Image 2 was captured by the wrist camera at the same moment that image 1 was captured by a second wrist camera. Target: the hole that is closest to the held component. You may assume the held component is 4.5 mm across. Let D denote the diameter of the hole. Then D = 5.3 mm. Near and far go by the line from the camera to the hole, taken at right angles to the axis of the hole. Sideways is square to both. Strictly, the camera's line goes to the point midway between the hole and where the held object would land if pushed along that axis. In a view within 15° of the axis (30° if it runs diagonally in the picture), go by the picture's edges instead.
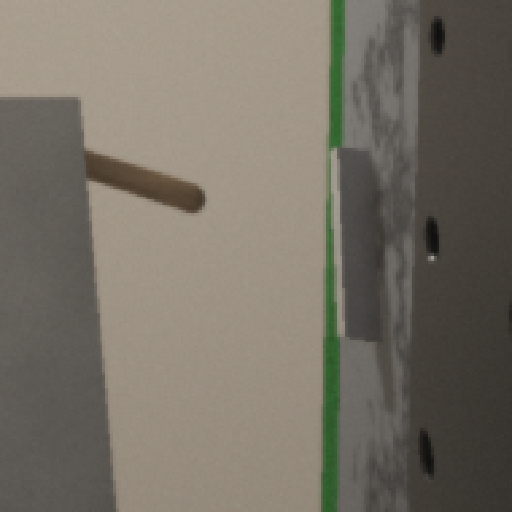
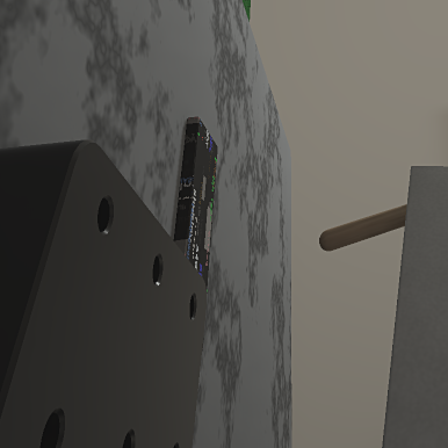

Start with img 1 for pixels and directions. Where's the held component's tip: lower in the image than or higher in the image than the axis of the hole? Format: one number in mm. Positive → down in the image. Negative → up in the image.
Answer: 0
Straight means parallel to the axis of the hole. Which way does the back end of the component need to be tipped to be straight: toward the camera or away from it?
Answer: The back end needs to be tipped toward the camera.
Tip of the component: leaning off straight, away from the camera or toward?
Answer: Toward
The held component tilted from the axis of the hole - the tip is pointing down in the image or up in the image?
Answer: Down
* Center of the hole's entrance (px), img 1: [431, 238]
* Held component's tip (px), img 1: [205, 202]
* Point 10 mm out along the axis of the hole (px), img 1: [360, 227]
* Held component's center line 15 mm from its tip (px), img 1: [115, 173]
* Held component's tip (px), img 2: [319, 243]
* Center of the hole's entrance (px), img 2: [157, 269]
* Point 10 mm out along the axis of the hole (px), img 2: [208, 262]
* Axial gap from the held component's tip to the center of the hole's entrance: 33 mm
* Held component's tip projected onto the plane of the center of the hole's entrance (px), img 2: [158, 266]
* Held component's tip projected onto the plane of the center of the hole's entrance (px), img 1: [430, 237]
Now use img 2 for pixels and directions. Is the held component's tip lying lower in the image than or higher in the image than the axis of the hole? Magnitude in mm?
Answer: Higher, 1 mm
